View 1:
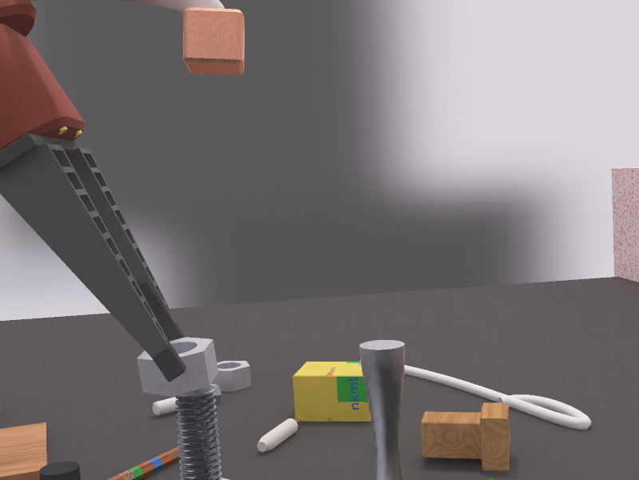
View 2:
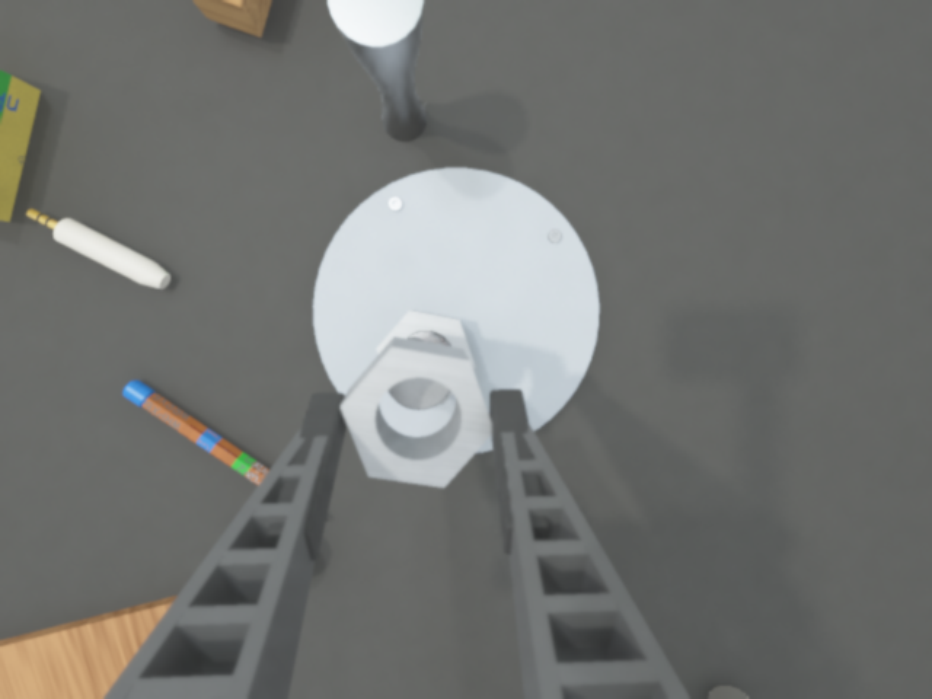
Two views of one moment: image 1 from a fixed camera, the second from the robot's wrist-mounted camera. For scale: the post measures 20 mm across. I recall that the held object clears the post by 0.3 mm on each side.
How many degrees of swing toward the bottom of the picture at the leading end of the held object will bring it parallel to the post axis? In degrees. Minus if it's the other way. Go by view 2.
5

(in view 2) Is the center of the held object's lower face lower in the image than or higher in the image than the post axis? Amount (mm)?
Lower, 6.0 mm

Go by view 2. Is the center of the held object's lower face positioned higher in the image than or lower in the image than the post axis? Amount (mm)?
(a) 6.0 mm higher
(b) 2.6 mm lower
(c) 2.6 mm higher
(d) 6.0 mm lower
d

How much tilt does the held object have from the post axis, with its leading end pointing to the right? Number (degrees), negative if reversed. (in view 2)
-4

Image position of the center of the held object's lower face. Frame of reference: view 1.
[181, 382]

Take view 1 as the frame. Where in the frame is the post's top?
[194, 389]

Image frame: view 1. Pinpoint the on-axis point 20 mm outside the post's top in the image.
[191, 347]

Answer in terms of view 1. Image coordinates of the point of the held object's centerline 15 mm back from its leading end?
[176, 352]

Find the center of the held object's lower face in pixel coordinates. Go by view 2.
[417, 400]

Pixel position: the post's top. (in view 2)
[418, 376]

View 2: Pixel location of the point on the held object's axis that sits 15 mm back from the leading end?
[418, 416]

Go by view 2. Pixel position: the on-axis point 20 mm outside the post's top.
[414, 387]

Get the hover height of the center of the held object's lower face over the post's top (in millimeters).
3.6 mm

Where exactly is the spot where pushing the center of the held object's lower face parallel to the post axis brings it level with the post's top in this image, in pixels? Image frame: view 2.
[418, 397]

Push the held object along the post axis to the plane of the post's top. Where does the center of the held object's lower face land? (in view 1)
[182, 390]
